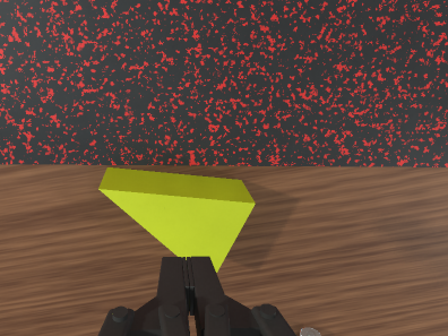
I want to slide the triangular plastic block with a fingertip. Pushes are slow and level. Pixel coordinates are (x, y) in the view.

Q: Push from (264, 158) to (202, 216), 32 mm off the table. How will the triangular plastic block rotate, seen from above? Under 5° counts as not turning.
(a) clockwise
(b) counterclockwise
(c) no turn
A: a
